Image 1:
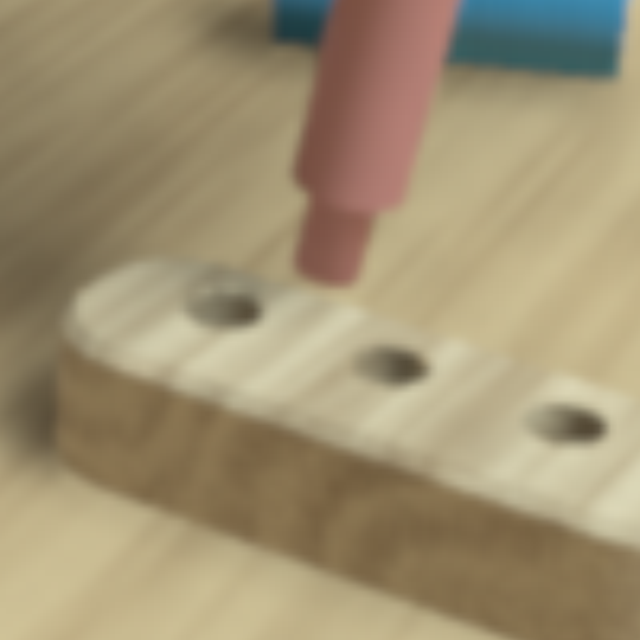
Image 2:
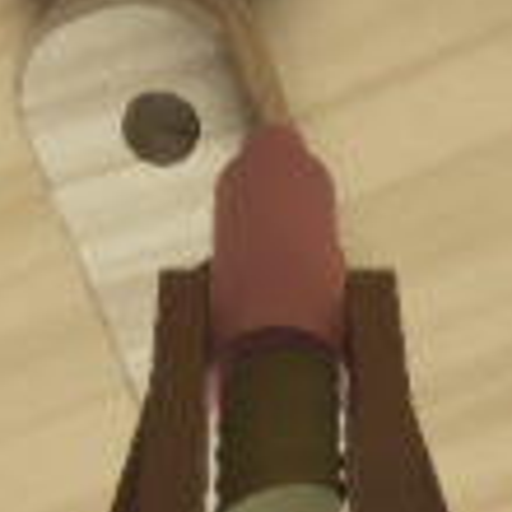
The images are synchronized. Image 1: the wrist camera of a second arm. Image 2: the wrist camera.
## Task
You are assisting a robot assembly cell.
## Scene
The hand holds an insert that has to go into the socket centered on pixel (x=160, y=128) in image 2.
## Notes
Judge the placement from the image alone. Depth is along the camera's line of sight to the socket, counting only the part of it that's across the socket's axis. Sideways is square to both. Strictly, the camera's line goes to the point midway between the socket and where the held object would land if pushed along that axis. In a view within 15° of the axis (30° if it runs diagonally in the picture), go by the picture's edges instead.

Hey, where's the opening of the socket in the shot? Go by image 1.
[223, 310]
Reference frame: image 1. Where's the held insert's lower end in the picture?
[325, 271]
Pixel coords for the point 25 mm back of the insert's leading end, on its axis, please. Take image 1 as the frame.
[389, 25]
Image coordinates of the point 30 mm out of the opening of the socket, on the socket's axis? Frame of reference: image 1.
[244, 3]
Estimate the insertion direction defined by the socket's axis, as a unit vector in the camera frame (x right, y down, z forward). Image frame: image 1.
[-0.06, 0.91, 0.41]
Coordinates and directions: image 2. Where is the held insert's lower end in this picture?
[273, 154]
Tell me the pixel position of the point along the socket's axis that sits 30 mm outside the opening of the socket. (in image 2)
[99, 249]
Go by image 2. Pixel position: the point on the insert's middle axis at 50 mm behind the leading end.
[278, 454]
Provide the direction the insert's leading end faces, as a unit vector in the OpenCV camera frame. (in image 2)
[0.00, -0.43, 0.90]
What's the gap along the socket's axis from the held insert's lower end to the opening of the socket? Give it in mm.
2 mm
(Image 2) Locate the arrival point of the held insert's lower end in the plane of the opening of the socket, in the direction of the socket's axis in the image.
[276, 148]
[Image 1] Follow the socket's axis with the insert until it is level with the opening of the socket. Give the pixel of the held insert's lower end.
[323, 287]
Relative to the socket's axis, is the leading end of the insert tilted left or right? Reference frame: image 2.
left
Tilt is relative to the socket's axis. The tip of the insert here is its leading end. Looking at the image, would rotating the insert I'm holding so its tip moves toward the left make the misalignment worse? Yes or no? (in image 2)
Yes
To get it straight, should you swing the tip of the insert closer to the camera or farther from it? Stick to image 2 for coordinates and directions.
farther
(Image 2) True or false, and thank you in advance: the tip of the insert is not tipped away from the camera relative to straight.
True
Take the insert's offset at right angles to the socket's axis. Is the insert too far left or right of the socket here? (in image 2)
right
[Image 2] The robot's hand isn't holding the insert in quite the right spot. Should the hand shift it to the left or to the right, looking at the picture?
It should shift it to the left.
